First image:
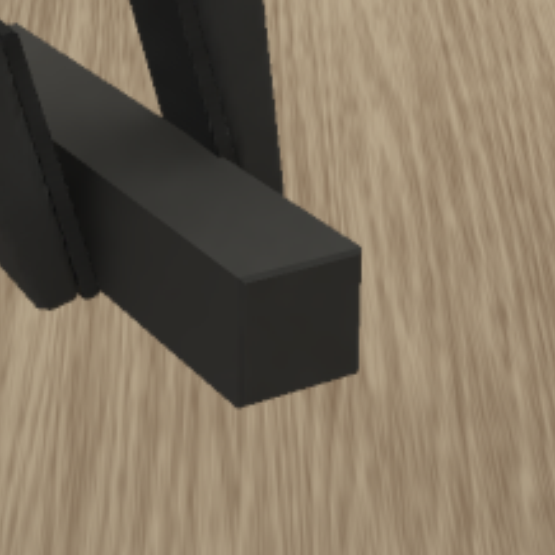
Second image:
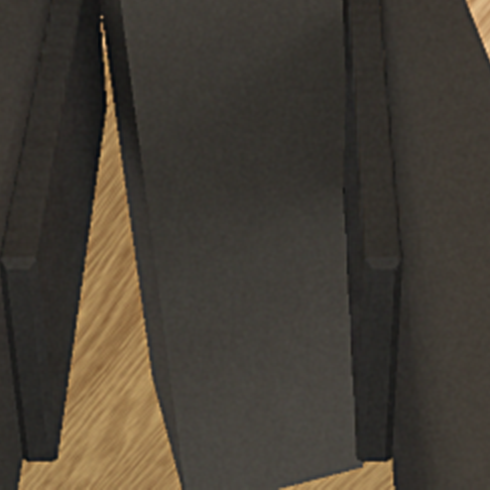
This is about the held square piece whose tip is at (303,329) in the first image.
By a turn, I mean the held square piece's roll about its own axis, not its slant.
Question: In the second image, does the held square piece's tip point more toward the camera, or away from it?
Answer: away
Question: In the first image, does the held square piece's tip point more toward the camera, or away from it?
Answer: toward
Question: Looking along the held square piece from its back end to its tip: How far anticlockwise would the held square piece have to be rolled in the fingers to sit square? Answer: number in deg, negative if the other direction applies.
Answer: -15.1
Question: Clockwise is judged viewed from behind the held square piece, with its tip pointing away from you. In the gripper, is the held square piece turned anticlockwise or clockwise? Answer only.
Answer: anticlockwise
